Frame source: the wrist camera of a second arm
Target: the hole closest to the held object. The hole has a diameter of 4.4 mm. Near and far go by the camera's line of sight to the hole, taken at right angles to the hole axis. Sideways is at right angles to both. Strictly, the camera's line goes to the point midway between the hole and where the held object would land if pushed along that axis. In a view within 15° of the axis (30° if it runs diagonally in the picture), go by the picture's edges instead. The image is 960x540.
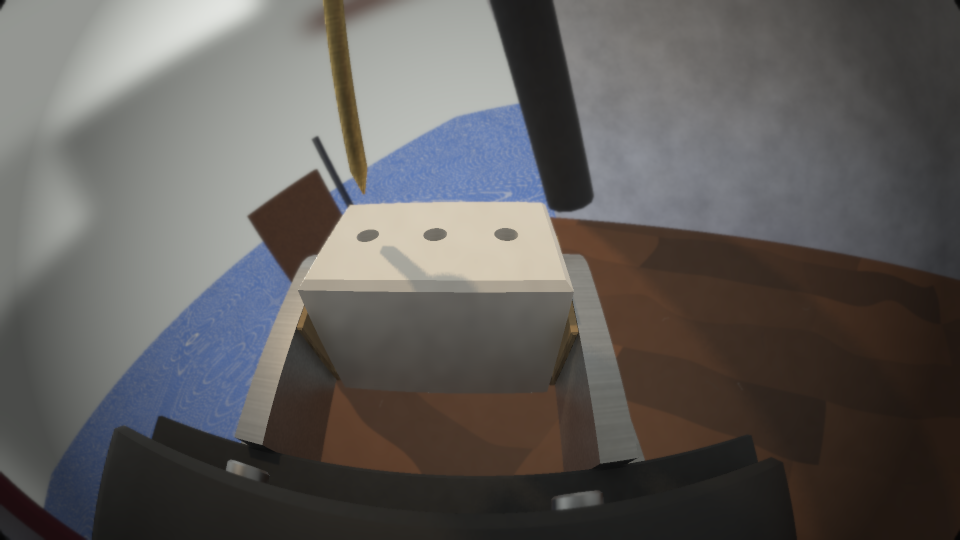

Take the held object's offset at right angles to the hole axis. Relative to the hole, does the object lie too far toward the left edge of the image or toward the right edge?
It lies too far toward the right edge.
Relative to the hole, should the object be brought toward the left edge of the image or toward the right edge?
It should be brought toward the left edge.
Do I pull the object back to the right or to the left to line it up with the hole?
left
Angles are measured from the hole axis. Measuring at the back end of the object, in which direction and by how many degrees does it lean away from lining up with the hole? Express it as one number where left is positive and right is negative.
+2°
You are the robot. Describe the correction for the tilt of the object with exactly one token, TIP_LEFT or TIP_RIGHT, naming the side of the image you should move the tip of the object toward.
TIP_LEFT
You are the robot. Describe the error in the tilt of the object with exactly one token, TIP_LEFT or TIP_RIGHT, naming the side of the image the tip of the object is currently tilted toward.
TIP_RIGHT
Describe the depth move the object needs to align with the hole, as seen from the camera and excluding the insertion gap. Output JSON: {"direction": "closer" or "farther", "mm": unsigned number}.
{"direction": "farther", "mm": 1}
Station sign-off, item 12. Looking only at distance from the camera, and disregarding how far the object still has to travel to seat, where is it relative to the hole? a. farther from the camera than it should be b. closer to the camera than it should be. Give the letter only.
b
